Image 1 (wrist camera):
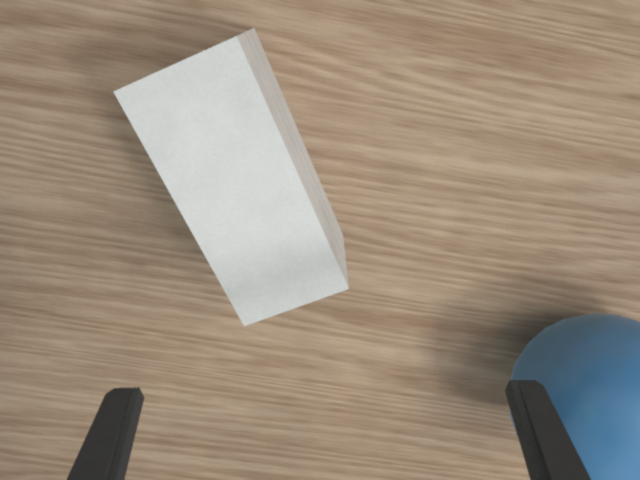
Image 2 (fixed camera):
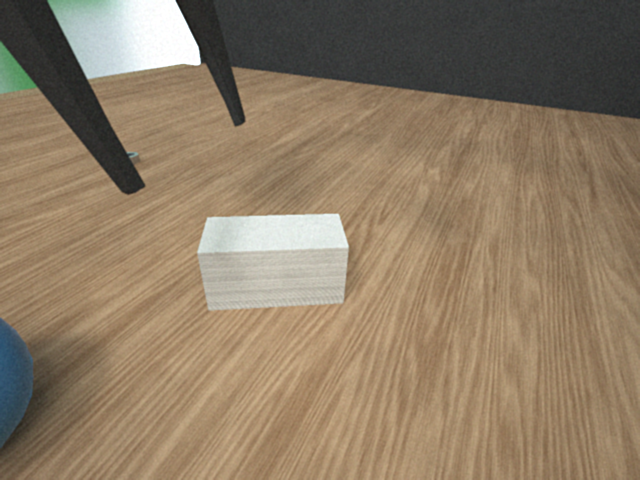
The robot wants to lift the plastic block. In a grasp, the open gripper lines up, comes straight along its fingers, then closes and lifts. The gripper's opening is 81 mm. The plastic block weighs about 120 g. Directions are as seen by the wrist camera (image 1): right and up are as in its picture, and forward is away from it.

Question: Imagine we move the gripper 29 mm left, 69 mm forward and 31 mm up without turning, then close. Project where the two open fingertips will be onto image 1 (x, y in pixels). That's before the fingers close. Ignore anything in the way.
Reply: [125, 248] and [354, 243]

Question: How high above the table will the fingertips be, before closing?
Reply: 20 mm

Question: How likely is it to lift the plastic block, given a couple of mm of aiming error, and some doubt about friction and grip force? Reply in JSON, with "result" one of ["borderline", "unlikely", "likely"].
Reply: {"result": "likely"}
